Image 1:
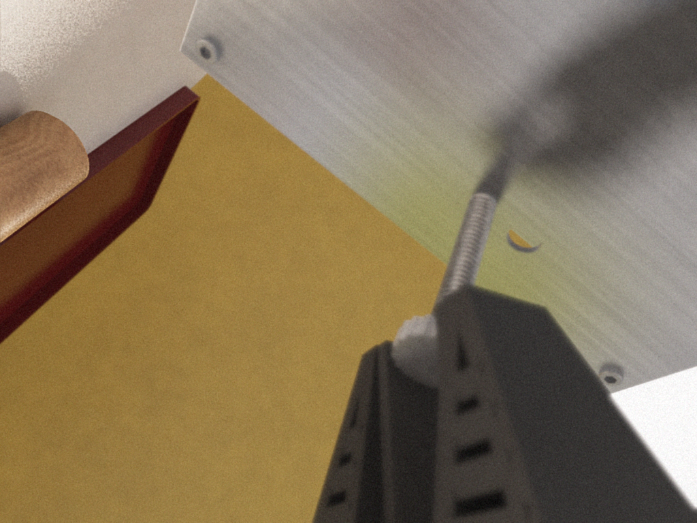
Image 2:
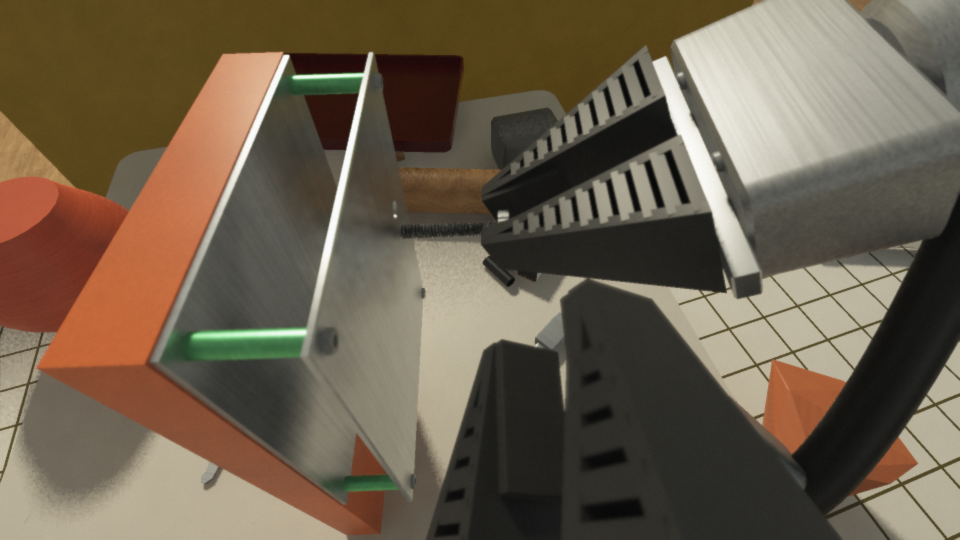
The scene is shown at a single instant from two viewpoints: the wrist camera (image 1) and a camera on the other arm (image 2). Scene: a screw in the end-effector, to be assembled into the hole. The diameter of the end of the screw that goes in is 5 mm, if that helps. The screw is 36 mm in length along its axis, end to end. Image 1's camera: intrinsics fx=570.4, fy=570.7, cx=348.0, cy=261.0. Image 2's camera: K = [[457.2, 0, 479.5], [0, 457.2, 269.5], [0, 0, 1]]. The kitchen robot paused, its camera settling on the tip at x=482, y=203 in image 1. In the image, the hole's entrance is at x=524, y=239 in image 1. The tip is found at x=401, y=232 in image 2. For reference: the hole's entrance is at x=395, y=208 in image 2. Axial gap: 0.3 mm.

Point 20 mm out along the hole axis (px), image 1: x=497, y=318
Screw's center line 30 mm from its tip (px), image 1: x=443, y=328
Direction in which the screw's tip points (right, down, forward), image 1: [0.34, -0.67, 0.66]
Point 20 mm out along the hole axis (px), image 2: x=457, y=206
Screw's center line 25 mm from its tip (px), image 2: x=475, y=229
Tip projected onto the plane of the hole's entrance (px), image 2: x=400, y=232
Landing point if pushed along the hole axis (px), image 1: x=483, y=202
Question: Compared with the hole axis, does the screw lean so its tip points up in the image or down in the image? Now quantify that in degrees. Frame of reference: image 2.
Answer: 0°
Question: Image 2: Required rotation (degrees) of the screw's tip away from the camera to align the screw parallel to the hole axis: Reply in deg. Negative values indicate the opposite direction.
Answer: -4
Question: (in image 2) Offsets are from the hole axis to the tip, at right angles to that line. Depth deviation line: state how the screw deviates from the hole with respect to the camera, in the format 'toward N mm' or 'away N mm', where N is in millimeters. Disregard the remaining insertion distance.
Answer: away 7.2 mm
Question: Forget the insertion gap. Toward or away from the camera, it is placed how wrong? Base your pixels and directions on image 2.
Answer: Too far away from the camera
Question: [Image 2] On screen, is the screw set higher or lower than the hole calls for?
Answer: lower
